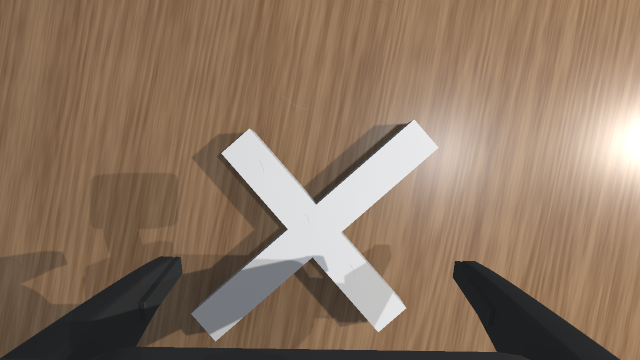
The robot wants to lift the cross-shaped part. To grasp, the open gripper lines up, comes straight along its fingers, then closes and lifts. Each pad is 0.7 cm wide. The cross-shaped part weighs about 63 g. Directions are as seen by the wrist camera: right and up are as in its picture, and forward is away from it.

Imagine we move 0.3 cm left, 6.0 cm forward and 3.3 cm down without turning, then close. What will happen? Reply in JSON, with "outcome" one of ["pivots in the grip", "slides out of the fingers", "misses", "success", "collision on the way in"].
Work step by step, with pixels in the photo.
Open fingertips: [218, 297] and [406, 300]
Their height above the table: -0.2 cm
Way in: a finger hits the cross-shaped part at [205, 324].
Answer: {"outcome": "collision on the way in"}
